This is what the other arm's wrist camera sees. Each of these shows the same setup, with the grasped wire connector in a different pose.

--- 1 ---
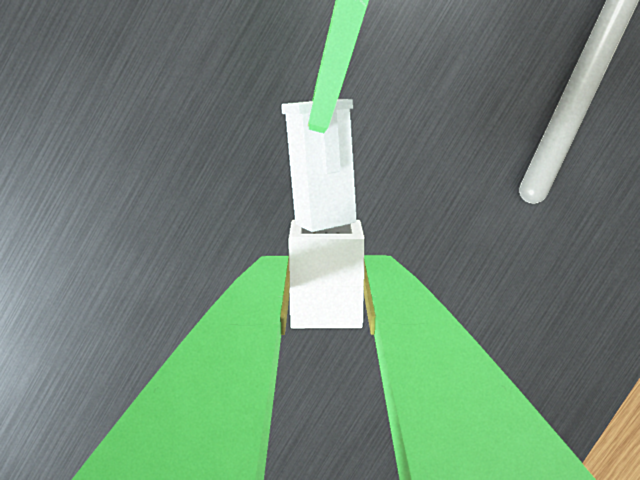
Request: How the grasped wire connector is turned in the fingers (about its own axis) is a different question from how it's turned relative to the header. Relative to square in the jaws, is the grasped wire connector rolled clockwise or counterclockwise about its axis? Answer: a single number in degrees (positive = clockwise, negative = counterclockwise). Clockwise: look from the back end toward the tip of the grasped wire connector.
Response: -28
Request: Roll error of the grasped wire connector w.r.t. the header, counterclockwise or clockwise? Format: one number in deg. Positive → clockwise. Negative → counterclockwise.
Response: -28
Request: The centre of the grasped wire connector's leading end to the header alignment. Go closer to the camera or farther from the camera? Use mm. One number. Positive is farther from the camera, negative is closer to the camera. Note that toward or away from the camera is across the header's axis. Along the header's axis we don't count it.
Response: 3.1

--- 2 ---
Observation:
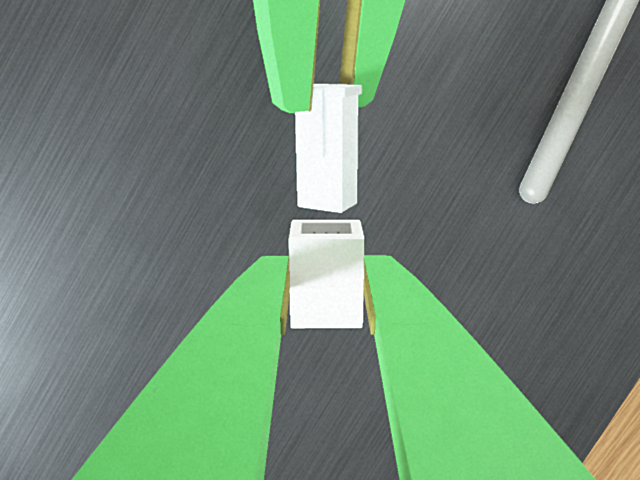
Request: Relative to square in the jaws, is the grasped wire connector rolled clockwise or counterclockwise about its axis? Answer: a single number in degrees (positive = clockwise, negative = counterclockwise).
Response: -22
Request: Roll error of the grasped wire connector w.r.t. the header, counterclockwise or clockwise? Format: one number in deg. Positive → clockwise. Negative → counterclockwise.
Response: 29
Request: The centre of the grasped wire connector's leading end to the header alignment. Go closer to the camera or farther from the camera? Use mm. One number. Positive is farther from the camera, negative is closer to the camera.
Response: -1.8

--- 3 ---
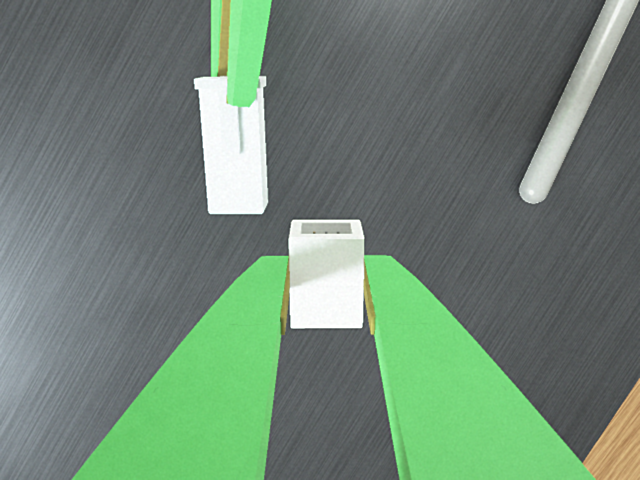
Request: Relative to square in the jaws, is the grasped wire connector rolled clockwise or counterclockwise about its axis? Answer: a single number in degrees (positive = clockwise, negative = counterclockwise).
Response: 21
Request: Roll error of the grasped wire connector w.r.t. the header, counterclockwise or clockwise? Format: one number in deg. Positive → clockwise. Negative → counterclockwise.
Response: 2
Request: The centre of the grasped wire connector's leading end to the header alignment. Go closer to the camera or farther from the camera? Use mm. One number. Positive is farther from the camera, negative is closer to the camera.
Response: 7.7

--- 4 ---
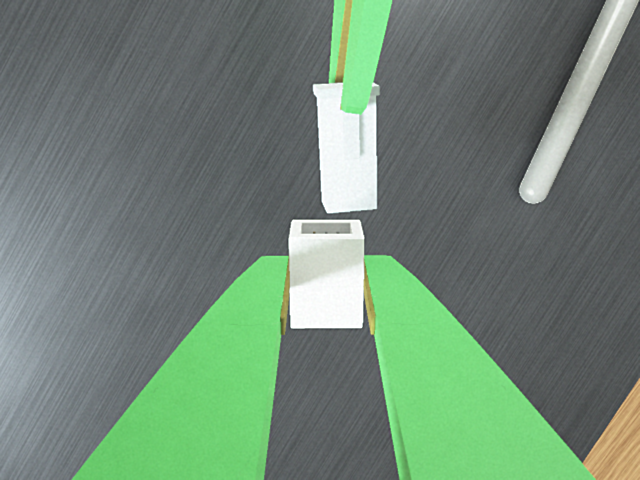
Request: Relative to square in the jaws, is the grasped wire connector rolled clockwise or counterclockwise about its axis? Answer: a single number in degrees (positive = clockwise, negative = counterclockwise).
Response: 0
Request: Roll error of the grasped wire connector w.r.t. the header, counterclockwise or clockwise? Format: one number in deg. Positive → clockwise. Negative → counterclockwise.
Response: -7
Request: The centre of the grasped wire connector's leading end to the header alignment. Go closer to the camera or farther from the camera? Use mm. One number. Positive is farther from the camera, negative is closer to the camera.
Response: -0.4

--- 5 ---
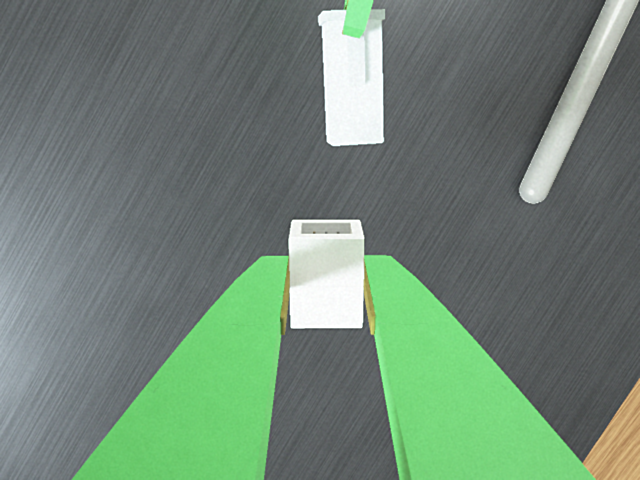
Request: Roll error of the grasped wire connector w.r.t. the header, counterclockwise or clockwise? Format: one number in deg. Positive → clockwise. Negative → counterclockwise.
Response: -7
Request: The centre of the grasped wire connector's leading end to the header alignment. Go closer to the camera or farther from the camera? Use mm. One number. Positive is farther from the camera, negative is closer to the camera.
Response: -0.6

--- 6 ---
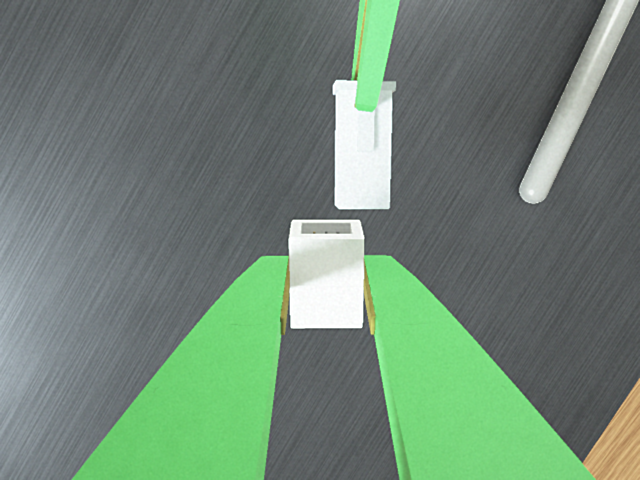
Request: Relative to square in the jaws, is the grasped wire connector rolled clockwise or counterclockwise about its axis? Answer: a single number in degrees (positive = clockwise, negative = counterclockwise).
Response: -3
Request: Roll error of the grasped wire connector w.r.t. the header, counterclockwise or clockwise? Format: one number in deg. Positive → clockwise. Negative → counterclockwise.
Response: -3
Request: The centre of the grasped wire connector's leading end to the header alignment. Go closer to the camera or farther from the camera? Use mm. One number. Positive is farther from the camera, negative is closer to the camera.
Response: 2.9

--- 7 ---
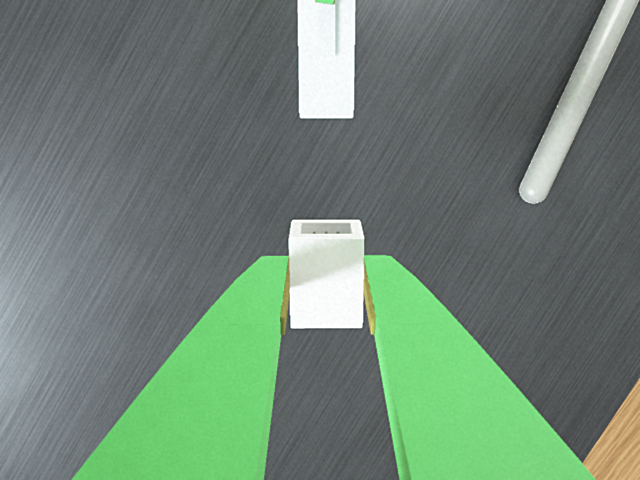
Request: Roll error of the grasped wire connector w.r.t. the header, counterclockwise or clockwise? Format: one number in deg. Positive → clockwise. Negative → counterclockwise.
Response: 0
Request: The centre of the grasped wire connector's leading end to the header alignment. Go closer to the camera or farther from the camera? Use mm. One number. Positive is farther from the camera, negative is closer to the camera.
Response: 0.0

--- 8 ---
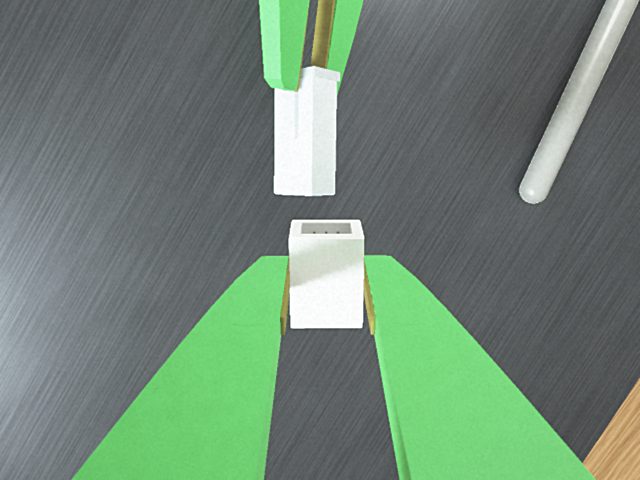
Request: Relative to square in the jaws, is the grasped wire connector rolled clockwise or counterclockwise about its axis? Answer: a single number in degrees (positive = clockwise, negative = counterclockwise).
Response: 12
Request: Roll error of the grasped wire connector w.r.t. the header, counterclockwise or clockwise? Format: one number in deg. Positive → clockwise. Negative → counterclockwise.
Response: 41
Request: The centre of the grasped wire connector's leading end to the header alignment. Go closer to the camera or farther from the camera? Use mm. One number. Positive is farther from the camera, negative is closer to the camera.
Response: 0.3
